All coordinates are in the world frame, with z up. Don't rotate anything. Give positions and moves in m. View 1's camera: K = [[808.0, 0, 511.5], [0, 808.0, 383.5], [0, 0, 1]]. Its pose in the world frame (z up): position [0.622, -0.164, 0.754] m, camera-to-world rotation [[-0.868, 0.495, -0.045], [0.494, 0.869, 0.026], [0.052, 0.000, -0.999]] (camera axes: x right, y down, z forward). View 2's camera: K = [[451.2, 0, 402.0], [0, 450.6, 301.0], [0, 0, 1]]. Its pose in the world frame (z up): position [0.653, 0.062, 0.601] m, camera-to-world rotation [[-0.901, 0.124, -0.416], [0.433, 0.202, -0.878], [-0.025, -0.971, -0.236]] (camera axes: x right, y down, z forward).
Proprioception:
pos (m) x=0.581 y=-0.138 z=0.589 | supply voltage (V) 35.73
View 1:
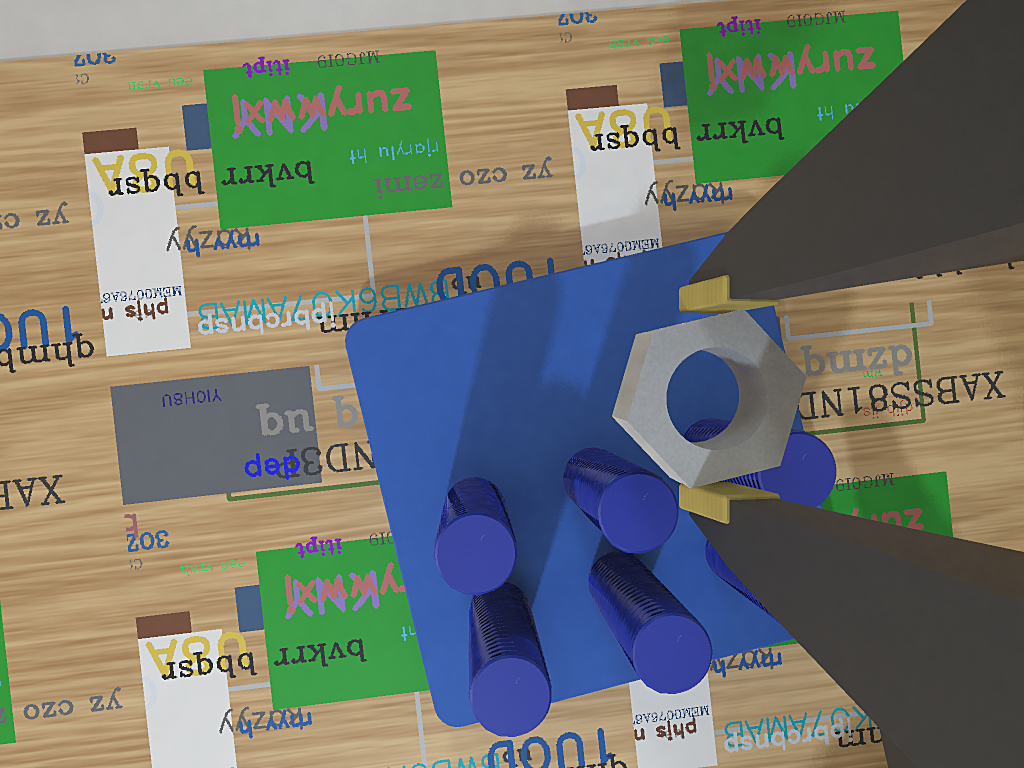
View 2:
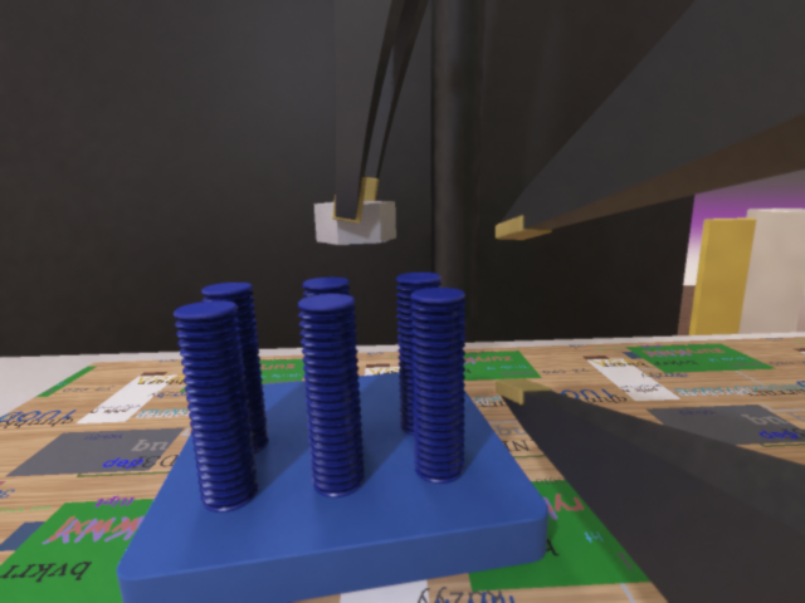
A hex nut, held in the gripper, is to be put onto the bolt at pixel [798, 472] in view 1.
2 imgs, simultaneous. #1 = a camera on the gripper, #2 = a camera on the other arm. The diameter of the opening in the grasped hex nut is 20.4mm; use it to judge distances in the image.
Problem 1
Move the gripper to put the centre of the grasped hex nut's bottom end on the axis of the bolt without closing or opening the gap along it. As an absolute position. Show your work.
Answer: Now at x=0.581 y=-0.138 z=0.589
Move by x=-0.016 y=0.030 z=0.000
x: 0.581 - 0.016 = 0.565
y: -0.138 + 0.030 = -0.108
z: 0.589 + 0.000 = 0.589
So: x=0.565 y=-0.108 z=0.589
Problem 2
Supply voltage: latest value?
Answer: 35.73 V
